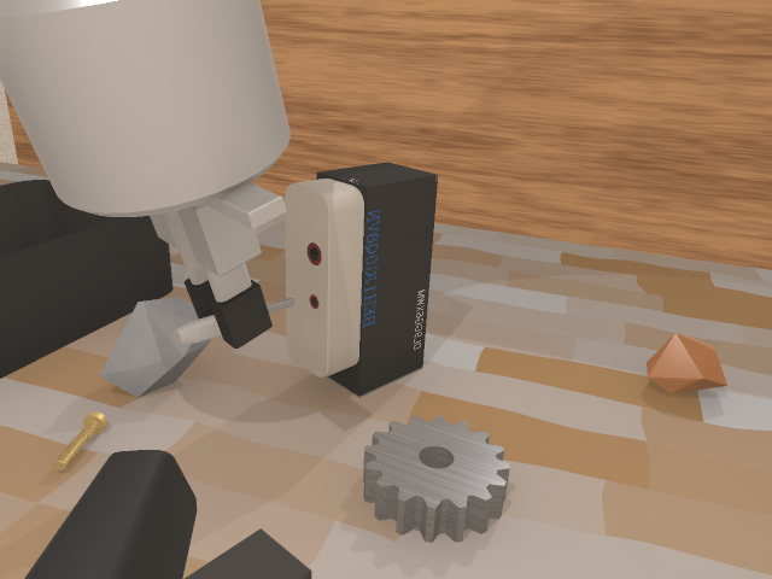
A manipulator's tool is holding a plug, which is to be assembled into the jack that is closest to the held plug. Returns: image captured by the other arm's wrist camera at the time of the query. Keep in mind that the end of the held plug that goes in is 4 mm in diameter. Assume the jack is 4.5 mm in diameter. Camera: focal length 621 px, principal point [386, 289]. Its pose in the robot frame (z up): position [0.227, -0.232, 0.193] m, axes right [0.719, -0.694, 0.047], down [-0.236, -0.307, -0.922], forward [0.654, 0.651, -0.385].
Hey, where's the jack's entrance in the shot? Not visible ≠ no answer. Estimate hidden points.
[314, 301]
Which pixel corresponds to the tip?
[292, 301]
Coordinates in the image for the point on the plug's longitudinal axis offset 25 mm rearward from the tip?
[245, 316]
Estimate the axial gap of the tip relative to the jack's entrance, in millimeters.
10
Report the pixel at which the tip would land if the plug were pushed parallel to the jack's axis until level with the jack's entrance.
[310, 296]
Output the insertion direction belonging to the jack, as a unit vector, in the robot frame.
[1.00, 0.00, 0.00]
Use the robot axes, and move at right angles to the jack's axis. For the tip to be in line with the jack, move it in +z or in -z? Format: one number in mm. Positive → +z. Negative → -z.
-2
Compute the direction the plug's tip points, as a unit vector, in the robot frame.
[1.00, 0.03, -0.02]
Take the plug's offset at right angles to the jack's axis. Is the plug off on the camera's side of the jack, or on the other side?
the other side
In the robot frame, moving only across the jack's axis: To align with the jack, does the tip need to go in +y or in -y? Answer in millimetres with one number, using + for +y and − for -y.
-3
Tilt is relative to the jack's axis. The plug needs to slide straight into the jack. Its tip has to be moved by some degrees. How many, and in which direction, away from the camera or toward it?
2 degrees, toward the camera.
